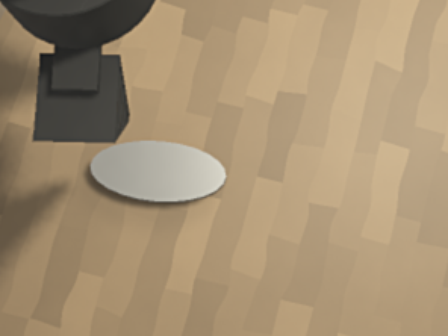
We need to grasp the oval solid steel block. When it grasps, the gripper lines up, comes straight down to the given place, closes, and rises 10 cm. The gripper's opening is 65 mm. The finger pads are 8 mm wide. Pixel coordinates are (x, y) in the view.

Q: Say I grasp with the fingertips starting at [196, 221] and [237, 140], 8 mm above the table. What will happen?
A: It slips out as the fingers close.
